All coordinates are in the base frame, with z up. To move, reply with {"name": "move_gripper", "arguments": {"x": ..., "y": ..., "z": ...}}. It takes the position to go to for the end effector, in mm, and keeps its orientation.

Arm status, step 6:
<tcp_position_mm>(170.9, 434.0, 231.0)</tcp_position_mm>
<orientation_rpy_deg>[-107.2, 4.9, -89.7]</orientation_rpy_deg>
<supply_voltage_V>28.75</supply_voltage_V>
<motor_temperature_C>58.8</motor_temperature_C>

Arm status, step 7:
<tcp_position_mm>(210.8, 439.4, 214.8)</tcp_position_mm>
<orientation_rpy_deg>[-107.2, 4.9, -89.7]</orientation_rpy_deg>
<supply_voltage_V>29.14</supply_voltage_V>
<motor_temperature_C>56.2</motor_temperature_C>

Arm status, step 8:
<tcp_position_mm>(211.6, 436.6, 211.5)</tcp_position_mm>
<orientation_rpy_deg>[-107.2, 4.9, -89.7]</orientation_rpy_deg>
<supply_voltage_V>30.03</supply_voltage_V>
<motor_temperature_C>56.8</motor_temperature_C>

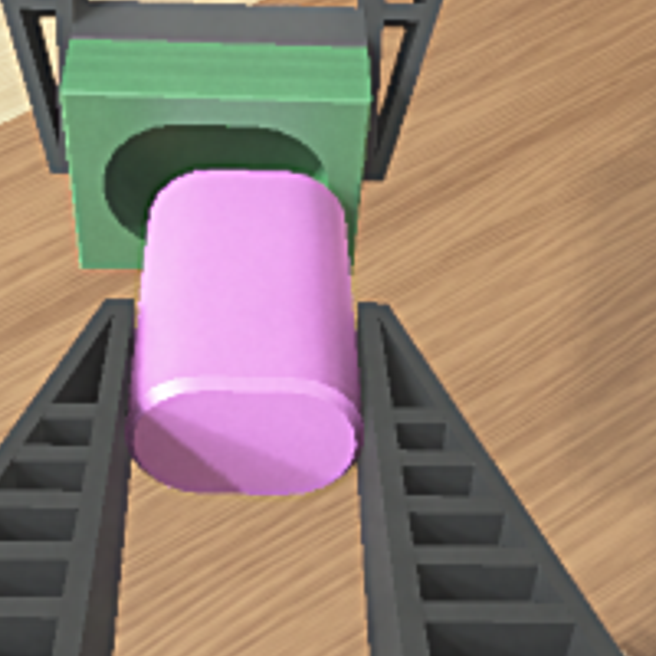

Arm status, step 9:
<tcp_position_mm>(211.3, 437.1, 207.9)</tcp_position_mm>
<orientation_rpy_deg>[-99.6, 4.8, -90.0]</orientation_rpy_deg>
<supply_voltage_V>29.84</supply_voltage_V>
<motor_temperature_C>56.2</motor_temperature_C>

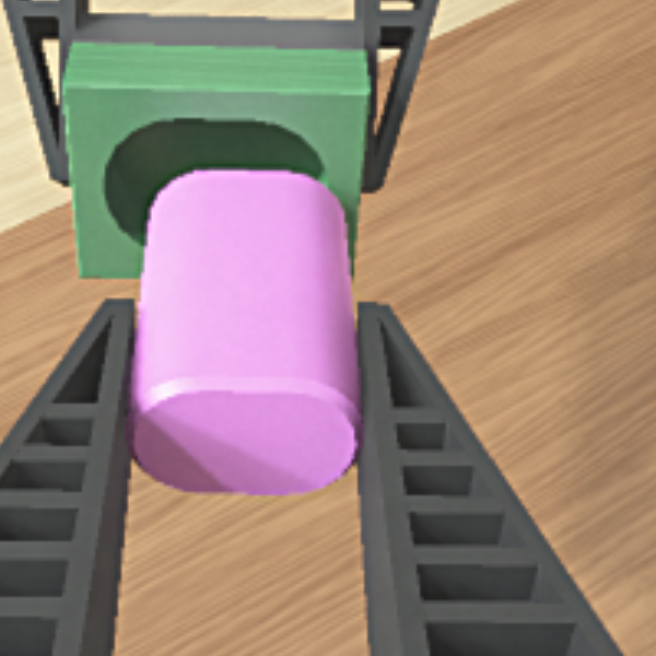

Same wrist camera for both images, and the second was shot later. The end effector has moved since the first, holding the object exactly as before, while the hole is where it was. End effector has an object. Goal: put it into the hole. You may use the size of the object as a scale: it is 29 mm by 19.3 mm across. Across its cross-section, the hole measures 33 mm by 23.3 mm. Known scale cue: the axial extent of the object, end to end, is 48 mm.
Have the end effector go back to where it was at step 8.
{"name": "move_gripper", "arguments": {"x": 211.6, "y": 436.6, "z": 211.5}}
